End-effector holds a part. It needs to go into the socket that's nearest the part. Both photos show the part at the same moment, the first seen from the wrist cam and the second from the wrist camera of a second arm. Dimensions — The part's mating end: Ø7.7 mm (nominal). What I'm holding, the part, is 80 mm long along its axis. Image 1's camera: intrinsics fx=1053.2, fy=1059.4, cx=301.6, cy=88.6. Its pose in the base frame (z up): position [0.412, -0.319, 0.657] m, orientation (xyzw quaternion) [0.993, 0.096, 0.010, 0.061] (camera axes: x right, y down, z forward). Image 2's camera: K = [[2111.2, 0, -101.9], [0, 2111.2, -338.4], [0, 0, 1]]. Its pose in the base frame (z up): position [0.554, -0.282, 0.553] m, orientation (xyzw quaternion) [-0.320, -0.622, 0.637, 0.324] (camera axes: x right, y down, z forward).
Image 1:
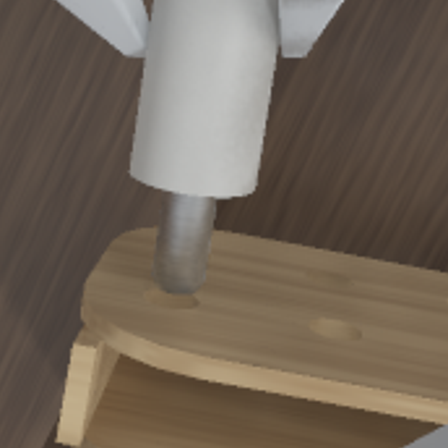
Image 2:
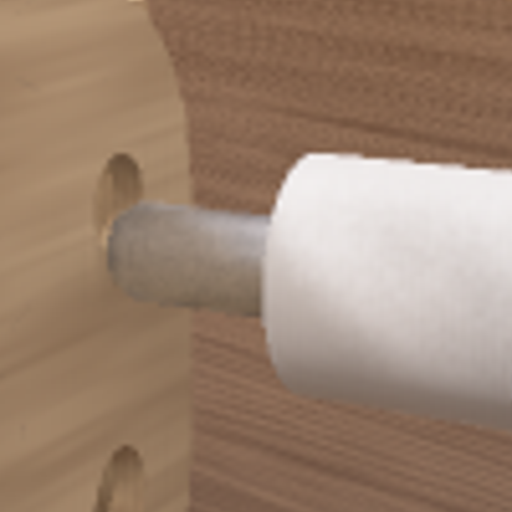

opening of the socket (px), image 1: [171, 298]
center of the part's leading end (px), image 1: [176, 287]
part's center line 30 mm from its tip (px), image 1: [207, 82]
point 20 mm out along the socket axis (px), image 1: [196, 161]
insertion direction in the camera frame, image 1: [-0.19, 0.97, 0.12]
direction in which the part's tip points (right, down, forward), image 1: [-0.16, 0.98, 0.14]
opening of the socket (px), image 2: [118, 203]
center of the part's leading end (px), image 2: [124, 248]
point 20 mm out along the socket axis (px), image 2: [350, 238]
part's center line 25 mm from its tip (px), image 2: [424, 288]
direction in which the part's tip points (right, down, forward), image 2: [-0.83, 0.04, 0.56]
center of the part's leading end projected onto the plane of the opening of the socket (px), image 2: [117, 246]
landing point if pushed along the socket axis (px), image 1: [175, 291]

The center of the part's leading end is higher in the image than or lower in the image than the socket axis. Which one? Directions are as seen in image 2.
lower

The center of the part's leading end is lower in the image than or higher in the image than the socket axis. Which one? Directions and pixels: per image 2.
lower

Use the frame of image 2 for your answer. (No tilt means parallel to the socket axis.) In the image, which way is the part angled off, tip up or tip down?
Tip down

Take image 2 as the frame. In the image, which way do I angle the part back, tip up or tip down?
Tip up
